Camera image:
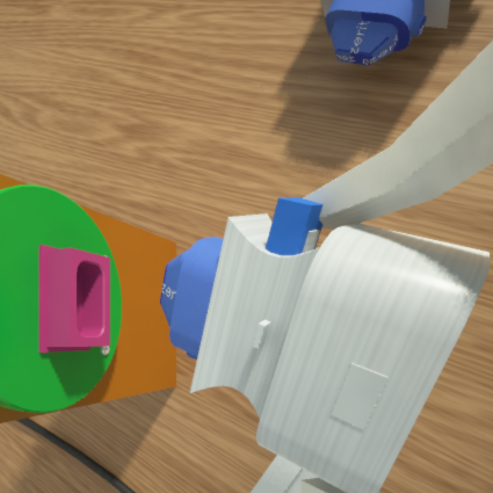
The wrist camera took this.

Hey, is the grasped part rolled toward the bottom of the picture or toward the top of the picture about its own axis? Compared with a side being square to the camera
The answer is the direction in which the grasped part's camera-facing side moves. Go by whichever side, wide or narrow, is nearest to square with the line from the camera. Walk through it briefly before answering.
Across its leading end, its midline runs from [166, 304] to [173, 260]
Square to the camera, that would run from [161, 304] to [178, 261]
So it's rolled about 21° toward the bottom of the picture
Answer: down
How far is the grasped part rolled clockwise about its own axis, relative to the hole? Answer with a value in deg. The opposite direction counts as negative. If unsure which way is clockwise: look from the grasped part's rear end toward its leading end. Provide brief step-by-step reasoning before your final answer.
Across its leading end, its midline runs from [166, 304] to [173, 260]
Matched to the hole, that would run from [162, 304] to [177, 260]
So it's rolled about 16° anticlockwise
Answer: -16
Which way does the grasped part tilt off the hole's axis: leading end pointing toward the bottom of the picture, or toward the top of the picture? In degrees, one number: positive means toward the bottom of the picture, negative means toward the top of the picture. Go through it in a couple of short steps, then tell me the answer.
Leading end at [169, 283]
50 mm back along its center line: [324, 341]
If it were straight, that would be at [339, 269]
The difference has a component of 70.8 px toward the bottom of the picture
At about 3.89 px/mm, that's 70.8 / 3.89 = 18.2 mm
Its rear end leans asin(18.2 / 50) = 21° that way, so its leading end points toward the top of the picture
Answer: -21
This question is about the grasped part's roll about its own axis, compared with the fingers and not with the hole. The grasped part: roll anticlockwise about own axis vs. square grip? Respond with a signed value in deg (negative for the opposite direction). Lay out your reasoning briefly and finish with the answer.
Across its leading end, its midline runs from [166, 304] to [173, 260]
Square in the fingers, that would run from [162, 304] to [177, 260]
So it's rolled about 16° anticlockwise
Answer: 16
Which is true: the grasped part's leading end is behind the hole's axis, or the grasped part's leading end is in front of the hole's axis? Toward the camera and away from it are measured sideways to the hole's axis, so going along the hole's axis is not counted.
behind
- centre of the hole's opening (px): [91, 299]
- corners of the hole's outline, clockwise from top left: [78, 260], [103, 266], [103, 336], [78, 336]
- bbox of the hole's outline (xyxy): [78, 260, 103, 336]
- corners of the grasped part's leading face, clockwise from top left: [166, 262], [180, 259], [172, 301], [159, 306]
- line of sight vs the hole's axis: 49°
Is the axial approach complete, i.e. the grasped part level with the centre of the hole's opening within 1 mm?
no
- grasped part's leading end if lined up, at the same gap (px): [166, 294]
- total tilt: 22°
